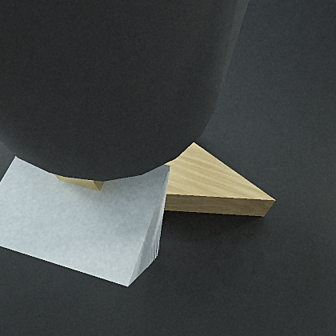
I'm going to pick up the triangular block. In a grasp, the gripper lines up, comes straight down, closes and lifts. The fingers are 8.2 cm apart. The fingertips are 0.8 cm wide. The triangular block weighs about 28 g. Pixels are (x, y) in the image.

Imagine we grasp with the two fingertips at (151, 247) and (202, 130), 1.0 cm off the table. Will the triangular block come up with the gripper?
Yes.
